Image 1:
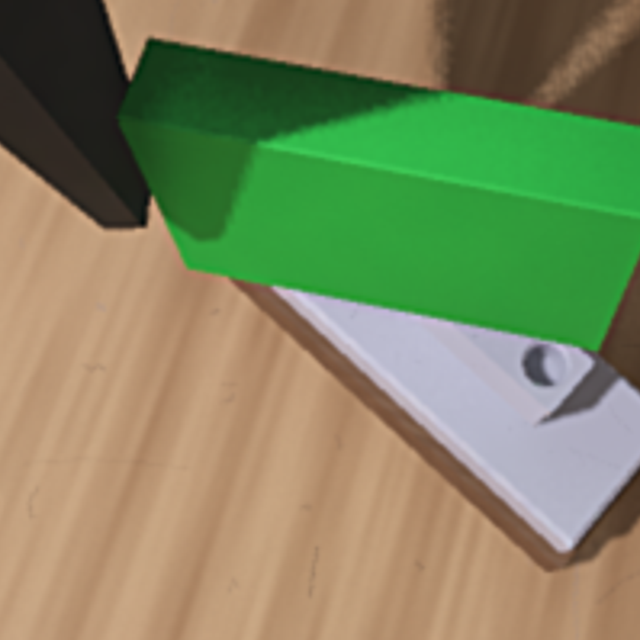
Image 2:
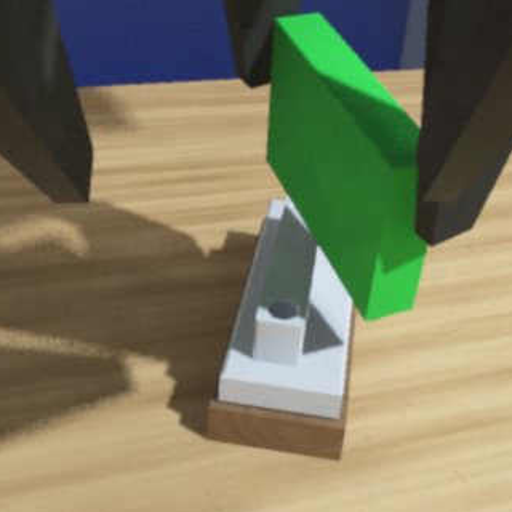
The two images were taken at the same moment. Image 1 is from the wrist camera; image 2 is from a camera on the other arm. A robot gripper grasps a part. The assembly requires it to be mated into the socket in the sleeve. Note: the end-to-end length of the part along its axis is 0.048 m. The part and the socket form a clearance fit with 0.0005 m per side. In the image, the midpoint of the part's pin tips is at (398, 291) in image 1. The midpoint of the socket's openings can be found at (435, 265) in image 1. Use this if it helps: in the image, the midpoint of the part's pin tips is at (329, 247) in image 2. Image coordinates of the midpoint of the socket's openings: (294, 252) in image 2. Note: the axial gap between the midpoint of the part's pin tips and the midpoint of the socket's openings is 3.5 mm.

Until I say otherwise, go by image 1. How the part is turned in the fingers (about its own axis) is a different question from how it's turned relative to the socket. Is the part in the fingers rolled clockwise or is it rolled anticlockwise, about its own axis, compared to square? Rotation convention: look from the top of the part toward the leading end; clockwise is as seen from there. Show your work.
Across its leading end, its midline runs from (234, 259) to (567, 325)
Square in the fingers, that would run from (227, 292) to (568, 291)
So it's rolled about 13° clockwise
Final answer: Clockwise

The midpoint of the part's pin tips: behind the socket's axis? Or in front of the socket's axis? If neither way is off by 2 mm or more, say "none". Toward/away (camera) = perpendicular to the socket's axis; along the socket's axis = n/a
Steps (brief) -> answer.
Image 1: leading end at (398, 291), socket at (435, 265)
Image 2: leading end at (329, 247), socket at (294, 252)
Let g be the gap along the axis, d the offset away from image 1's camera, and s the offset to the right in image 1
s ≈ -4.1 mm
In image 1 it looks -5.8 mm out along the axis: 0.35 g + 0.94 d + 0.03 s = -5.8
In image 2 it looks 2.2 mm out along the axis: 0.83 g - 0.2 d + 0.52 s = 2.2
Solving: g = 3.5 mm, d = -7.3 mm
Final answer: In front

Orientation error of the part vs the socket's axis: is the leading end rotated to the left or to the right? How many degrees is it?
Right, 8°

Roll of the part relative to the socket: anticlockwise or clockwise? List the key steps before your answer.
Across its leading end, its midline runs from (234, 259) to (567, 325)
Matched to the socket, that would run from (277, 192) to (530, 400)
So it's rolled about 29° anticlockwise
Final answer: Anticlockwise

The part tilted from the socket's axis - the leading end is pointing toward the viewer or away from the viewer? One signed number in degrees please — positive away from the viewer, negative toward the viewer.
-4

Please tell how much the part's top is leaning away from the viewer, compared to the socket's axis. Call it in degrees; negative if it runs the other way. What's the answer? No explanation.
4

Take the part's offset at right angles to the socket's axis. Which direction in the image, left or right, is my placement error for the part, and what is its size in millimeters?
Left, 4.1 mm
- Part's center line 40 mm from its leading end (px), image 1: (392, 157)
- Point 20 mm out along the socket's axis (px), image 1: (453, 218)
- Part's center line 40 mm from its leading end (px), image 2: (348, 111)
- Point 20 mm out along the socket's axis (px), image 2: (302, 183)
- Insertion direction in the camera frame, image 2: [-0.08, 0.83, 0.55]
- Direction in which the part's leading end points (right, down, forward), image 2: [-0.06, 0.74, 0.67]
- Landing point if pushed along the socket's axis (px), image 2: (327, 258)
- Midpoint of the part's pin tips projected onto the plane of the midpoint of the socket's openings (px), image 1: (396, 298)

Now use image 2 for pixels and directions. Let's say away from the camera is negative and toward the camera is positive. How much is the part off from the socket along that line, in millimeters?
+1.0 mm

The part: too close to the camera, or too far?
Too close
